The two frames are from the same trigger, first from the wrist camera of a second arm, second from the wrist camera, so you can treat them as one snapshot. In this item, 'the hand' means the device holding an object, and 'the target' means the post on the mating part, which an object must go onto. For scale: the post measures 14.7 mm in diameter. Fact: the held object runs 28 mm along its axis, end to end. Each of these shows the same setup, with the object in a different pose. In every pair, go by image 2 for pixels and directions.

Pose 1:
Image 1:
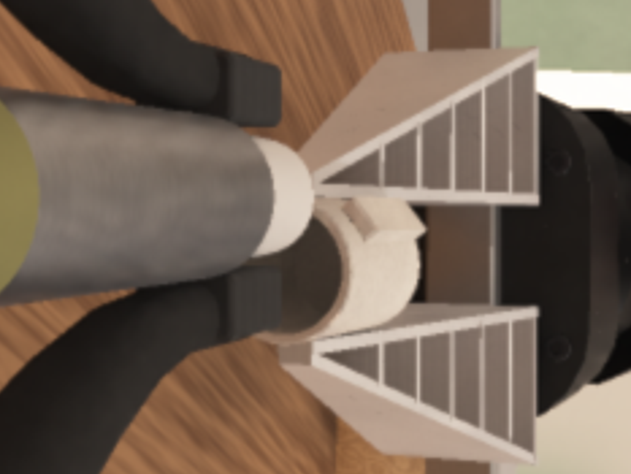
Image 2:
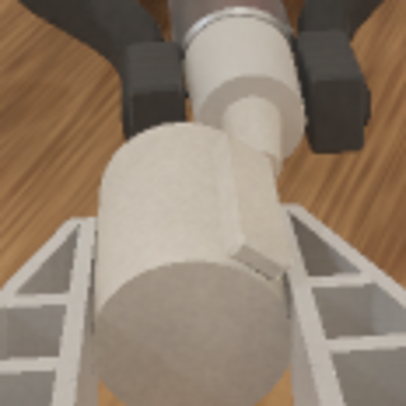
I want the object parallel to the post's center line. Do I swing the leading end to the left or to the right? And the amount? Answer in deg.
Left, 1°
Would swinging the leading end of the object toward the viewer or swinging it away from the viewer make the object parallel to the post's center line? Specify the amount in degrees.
Toward, 2°
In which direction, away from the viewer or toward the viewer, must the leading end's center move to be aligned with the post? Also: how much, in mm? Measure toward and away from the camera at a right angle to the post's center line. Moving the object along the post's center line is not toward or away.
Toward, 1.0 mm
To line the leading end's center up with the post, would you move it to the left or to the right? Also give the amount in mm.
Right, 9.3 mm
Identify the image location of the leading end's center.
(182, 196)
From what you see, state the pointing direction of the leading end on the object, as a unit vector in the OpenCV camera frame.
[-0.01, -0.54, 0.84]
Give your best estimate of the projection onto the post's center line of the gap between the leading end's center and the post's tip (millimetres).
1.5 mm

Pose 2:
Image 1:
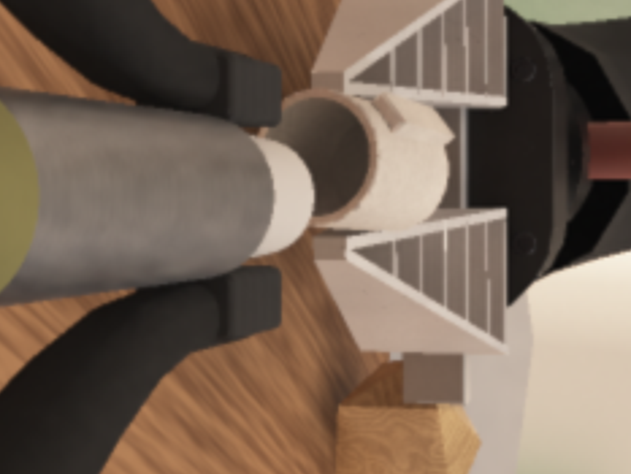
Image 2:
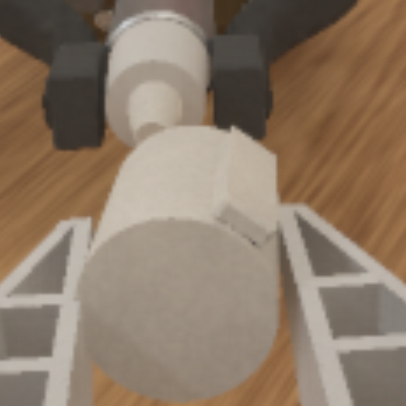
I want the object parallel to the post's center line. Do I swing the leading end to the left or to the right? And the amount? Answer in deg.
Left, 4°
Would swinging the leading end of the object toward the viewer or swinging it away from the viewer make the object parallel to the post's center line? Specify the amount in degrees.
Toward, 5°
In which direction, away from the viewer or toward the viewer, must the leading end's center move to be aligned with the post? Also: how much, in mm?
Toward, 1.6 mm
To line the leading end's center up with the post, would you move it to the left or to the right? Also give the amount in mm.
Left, 5.5 mm
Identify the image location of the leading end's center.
(194, 203)
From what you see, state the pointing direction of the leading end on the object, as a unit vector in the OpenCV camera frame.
[0.09, -0.41, 0.91]
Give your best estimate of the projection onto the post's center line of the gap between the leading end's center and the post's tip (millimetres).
14.4 mm

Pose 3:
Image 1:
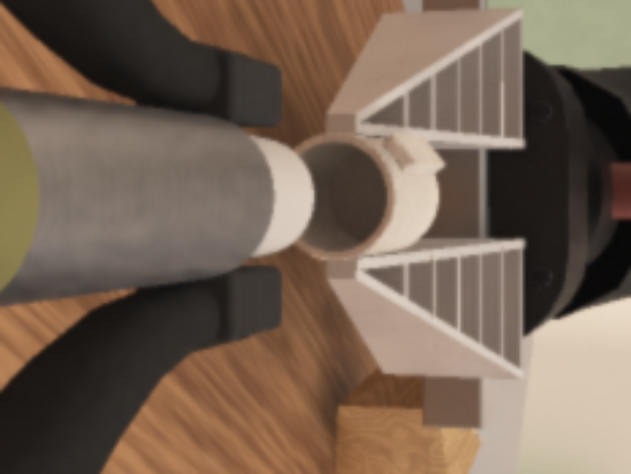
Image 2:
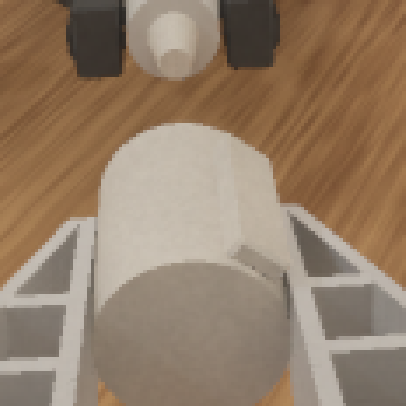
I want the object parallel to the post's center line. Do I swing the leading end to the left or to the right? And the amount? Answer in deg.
0°
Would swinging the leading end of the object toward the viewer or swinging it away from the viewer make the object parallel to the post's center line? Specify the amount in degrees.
Away, 1°
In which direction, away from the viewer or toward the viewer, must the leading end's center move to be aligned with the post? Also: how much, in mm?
Toward, 4.5 mm
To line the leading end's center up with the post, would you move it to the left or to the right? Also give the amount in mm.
Left, 0.1 mm
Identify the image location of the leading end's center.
(182, 196)
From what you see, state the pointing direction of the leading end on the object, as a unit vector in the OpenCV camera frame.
[-0.01, -0.54, 0.84]
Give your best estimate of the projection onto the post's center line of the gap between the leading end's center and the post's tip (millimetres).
29.6 mm

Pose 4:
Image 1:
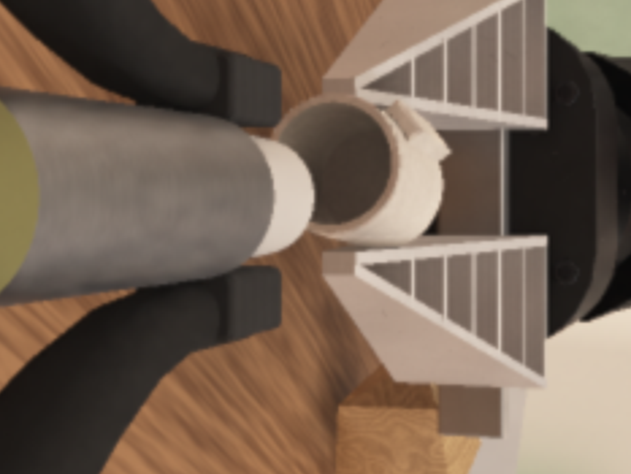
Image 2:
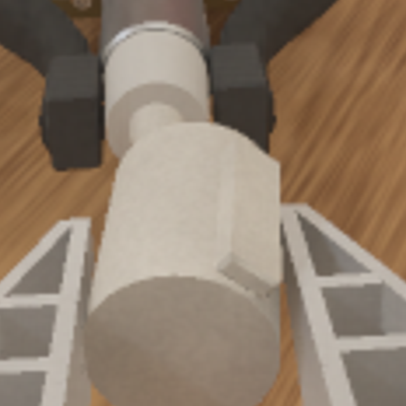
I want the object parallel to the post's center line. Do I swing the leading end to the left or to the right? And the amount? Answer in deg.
Left, 6°
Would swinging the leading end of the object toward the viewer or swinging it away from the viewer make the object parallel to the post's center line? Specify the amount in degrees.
Away, 3°
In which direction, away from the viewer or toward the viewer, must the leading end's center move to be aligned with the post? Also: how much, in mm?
Away, 1.8 mm
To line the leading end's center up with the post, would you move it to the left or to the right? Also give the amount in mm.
Left, 4.3 mm
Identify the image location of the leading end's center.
(196, 193)
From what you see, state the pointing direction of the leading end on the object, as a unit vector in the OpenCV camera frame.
[0.08, -0.59, 0.80]
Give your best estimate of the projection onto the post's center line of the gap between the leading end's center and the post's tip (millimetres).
9.7 mm

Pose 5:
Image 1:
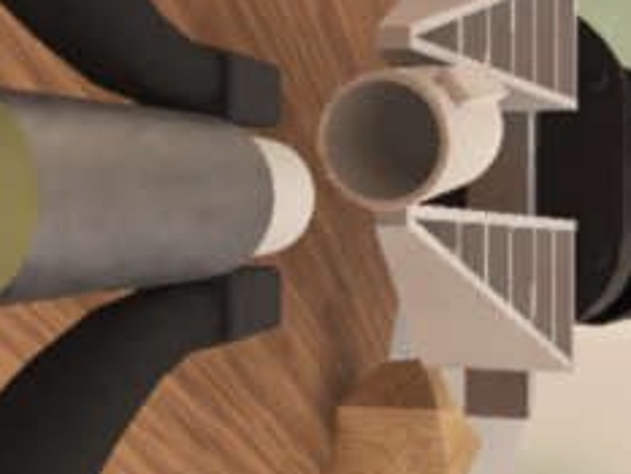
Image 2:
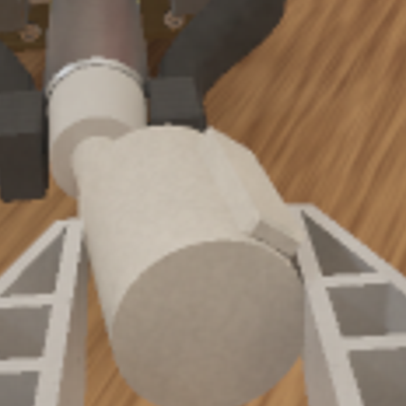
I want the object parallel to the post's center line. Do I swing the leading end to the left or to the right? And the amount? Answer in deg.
Right, 7°
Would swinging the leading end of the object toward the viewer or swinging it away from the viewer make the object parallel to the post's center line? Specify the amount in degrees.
Toward, 3°
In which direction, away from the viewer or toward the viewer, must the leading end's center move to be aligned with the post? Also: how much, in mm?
Away, 7.2 mm
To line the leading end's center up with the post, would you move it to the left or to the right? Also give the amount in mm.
Left, 7.2 mm
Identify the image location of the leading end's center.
(160, 200)
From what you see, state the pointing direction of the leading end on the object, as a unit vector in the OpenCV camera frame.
[-0.17, -0.47, 0.86]
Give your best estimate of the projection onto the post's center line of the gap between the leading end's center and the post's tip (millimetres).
14.9 mm

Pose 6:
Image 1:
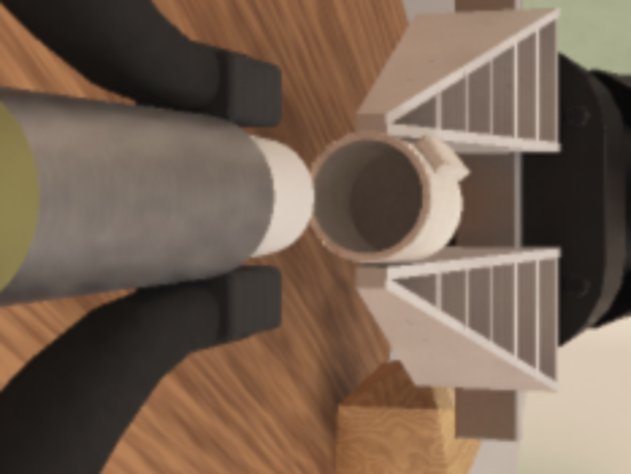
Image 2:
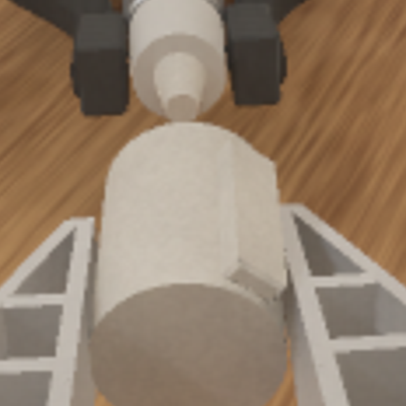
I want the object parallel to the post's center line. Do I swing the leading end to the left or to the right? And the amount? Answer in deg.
Left, 3°
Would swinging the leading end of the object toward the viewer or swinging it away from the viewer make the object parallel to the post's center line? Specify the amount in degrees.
Away, 5°
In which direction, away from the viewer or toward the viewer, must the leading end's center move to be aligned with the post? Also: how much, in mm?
Away, 1.7 mm
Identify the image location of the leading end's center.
(188, 192)
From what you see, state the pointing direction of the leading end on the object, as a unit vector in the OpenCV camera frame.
[0.03, -0.61, 0.79]
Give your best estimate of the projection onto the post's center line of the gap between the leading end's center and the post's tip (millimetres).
25.7 mm
